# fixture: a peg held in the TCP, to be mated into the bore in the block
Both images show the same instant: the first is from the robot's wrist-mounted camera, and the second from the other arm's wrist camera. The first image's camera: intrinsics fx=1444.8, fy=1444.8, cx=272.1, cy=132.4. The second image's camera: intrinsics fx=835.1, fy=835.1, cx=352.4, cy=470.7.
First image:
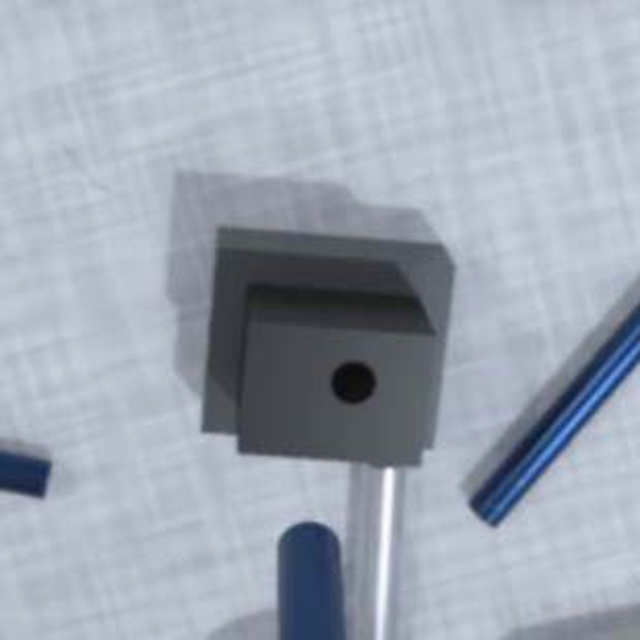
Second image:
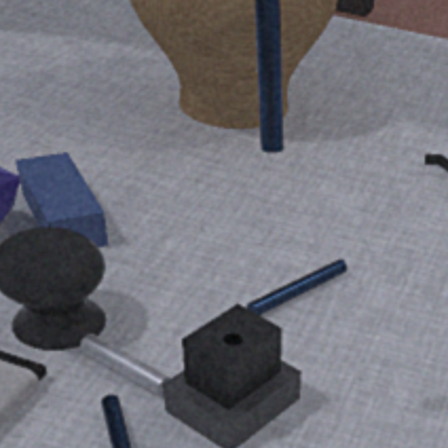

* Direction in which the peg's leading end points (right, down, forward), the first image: [0.00, -0.28, 0.96]
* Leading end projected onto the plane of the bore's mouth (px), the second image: (268, 332)
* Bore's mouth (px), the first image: (353, 382)
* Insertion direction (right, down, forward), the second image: [-0.09, 0.68, 0.73]
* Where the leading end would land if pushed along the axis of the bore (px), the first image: (283, 337)
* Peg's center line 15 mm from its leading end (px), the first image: (312, 627)
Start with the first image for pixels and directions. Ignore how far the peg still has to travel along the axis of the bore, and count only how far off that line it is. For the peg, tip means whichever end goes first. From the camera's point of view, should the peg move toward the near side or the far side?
Toward the far side.
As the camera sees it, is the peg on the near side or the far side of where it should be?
the near side
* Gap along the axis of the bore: 76.3 mm
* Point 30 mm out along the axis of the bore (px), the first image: (370, 454)
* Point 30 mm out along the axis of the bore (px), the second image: (232, 274)
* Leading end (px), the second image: (272, 148)
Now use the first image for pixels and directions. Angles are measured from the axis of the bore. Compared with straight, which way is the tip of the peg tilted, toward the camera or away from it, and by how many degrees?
Toward the camera, 5°
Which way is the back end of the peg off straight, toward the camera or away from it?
Away from the camera, by 5°.
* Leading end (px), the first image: (308, 550)
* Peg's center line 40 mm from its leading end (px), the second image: (267, 15)
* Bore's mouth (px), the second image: (233, 339)
